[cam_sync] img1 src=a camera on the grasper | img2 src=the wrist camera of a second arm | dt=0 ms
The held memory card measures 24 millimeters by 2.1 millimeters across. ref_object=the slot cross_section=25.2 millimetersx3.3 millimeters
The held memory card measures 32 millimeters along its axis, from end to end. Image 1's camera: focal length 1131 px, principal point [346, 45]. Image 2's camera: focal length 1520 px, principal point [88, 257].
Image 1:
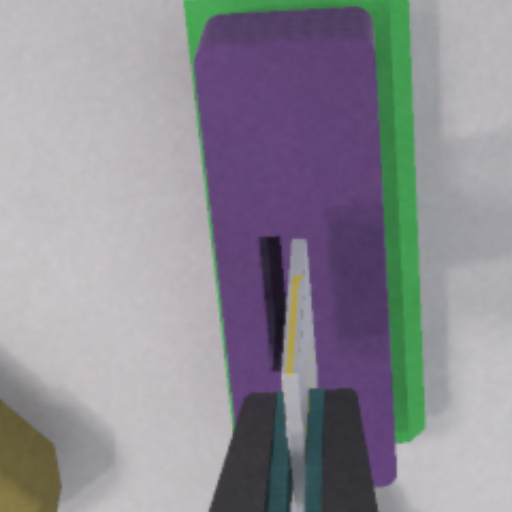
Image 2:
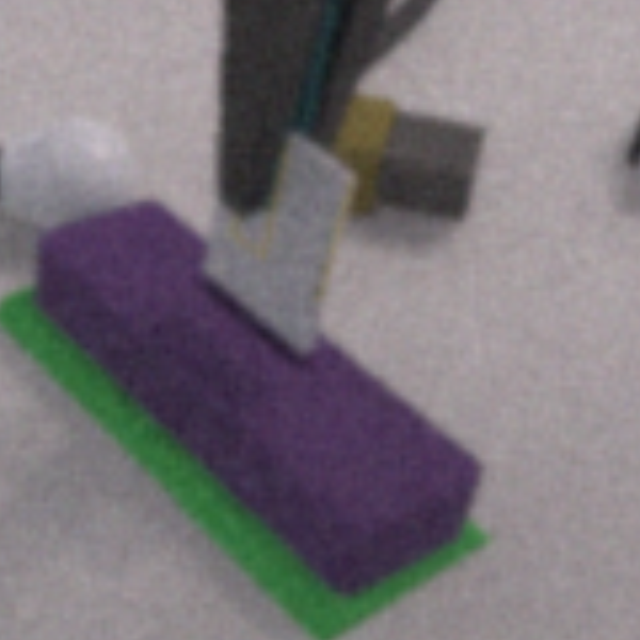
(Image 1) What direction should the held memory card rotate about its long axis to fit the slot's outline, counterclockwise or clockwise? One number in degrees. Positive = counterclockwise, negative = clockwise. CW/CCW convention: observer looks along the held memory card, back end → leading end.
0

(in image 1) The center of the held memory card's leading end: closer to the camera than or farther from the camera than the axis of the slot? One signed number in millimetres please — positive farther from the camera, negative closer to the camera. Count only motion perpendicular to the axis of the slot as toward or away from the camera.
-6

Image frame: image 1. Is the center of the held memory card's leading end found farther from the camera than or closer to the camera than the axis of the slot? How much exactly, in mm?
closer, 6 mm

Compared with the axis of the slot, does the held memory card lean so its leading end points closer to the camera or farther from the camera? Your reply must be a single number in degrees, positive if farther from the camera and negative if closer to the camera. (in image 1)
1
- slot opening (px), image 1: [275, 306]
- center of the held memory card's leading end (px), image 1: [304, 307]
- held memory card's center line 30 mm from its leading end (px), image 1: [297, 443]
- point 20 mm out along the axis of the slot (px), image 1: [268, 387]
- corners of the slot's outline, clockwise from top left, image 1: [258, 238], [280, 236], [292, 371], [271, 372]
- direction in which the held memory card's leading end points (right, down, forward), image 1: [-0.01, -0.35, 0.94]
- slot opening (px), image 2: [252, 321]
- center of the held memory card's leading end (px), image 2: [256, 308]
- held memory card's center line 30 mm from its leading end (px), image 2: [291, 147]
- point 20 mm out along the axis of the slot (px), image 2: [273, 221]
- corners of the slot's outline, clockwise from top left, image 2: [195, 283], [211, 277], [311, 361], [296, 368]
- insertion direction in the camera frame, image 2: [-0.10, 0.81, 0.58]
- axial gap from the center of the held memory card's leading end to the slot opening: 8 mm
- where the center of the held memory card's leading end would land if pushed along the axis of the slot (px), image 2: [247, 348]
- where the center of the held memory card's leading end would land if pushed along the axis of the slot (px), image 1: [306, 277]

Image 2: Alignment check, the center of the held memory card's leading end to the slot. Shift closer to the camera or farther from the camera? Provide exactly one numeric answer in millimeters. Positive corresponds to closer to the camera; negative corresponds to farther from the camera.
-7

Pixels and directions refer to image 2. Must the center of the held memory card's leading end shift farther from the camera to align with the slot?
yes
